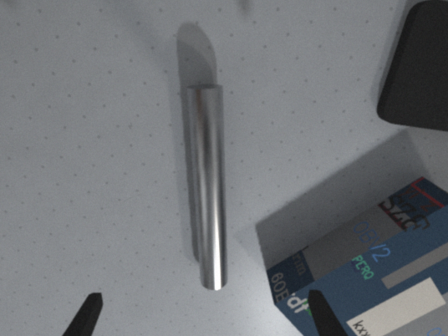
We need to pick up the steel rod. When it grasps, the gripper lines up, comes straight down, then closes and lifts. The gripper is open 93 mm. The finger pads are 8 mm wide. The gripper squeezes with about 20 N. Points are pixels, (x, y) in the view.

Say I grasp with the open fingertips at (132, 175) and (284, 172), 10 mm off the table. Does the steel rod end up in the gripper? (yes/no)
yes
